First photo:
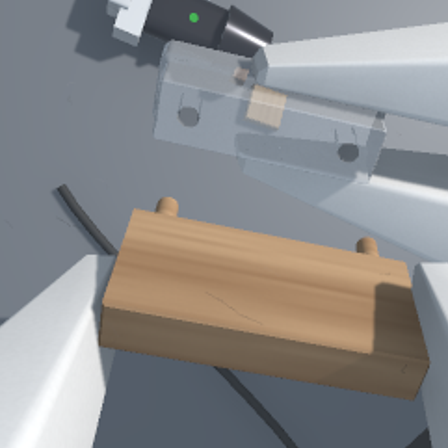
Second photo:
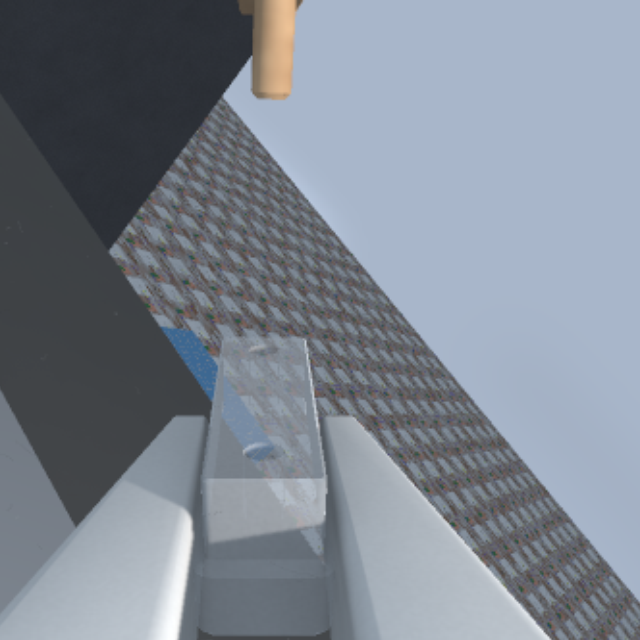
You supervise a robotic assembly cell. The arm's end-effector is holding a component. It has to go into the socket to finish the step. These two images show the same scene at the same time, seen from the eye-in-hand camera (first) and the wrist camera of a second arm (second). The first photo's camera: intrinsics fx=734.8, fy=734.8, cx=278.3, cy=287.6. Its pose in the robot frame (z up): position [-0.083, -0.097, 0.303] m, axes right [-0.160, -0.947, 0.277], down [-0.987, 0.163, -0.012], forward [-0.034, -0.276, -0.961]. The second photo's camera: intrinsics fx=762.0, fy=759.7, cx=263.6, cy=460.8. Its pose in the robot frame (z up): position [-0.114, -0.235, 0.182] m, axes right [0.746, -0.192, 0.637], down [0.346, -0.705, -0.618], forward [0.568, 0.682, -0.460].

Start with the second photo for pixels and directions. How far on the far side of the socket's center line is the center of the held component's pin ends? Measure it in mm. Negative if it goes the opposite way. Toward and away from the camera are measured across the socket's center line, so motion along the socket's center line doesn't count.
0
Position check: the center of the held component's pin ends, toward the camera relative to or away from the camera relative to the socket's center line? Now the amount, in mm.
0 mm
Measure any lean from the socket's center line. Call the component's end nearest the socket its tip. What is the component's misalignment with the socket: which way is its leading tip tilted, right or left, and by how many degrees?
Left, 3 degrees
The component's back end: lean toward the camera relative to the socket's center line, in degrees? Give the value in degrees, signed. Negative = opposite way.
-1
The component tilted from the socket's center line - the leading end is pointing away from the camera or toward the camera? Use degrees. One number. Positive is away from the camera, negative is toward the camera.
-1
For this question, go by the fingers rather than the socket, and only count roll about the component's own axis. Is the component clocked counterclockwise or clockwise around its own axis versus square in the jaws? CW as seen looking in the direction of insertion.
Clockwise
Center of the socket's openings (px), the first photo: x=269, y=135
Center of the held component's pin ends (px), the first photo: x=268, y=225
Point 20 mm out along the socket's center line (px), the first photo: x=269, y=175
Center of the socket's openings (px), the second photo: x=264, y=393
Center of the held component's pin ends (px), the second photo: x=267, y=96
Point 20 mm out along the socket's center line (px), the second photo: x=264, y=259
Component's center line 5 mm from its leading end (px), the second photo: x=269, y=51
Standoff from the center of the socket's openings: 41 mm
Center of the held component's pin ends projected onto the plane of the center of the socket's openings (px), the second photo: x=266, y=392
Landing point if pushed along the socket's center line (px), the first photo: x=268, y=133
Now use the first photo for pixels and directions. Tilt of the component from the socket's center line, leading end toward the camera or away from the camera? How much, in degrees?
3° away
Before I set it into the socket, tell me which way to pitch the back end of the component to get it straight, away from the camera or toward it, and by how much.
Away from the camera by 3°
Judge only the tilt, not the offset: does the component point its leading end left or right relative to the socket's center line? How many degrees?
1° right
